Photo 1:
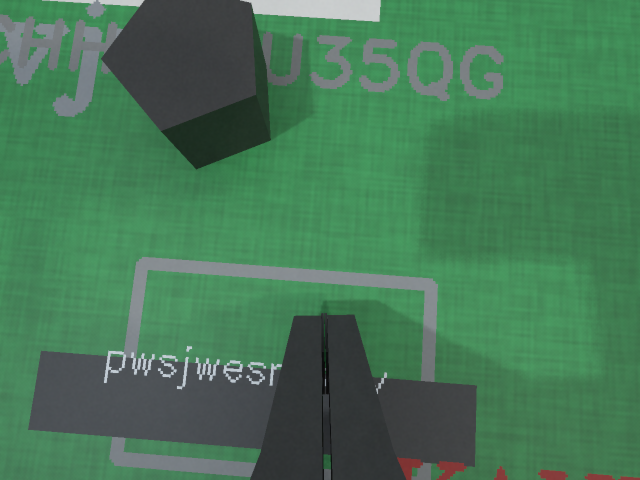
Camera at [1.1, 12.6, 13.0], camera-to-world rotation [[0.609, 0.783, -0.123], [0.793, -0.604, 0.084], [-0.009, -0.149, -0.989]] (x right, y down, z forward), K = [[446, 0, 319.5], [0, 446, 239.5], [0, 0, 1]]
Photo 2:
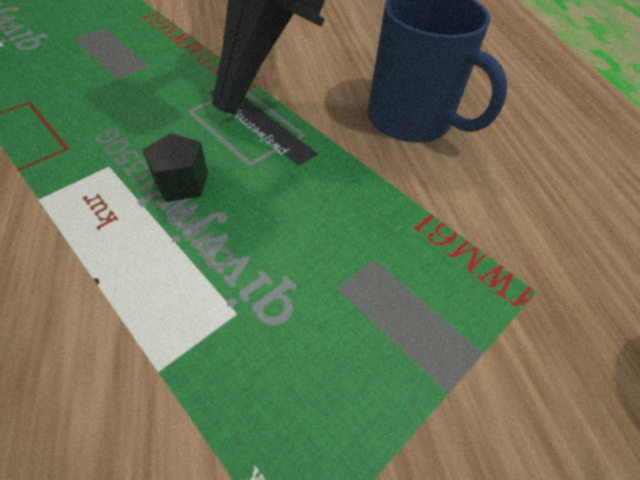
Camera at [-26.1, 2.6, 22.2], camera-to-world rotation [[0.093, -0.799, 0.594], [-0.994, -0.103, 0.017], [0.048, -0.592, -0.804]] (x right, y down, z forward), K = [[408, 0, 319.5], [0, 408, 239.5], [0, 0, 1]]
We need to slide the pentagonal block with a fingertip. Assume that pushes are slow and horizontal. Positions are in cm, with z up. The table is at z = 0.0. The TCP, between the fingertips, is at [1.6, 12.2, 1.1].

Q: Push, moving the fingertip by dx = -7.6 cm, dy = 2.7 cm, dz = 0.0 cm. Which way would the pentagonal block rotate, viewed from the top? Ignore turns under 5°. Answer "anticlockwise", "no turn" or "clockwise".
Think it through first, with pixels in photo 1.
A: The push goes from [324, 333] to [236, 62].
In photo 1, it goes mostly up.
The center of mass is at [201, 83]. Projected to the push's height, it's at [205, 89].
The push's line passes right of the center of mass.
Pushing up, right of the center of mass, turns it counterclockwise.
Answer: anticlockwise

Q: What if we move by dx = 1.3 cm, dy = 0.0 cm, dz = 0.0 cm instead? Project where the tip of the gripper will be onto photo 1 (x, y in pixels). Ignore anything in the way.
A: [355, 374]

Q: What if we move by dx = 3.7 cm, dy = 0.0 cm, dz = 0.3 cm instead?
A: [416, 456]
